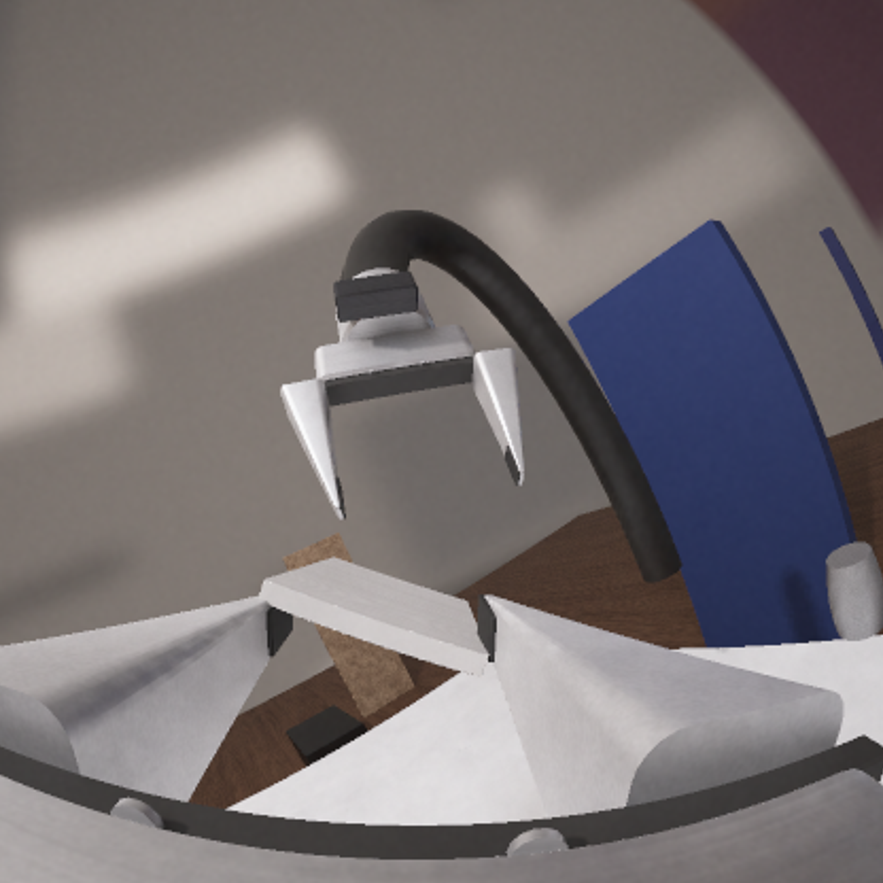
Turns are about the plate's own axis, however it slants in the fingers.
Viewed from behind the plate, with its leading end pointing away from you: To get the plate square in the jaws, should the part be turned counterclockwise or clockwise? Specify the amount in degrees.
Counterclockwise, 17°
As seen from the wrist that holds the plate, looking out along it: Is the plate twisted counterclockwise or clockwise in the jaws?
Clockwise
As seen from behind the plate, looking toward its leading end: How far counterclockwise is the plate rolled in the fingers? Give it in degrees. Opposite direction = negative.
-17
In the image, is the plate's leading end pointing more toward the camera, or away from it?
Away
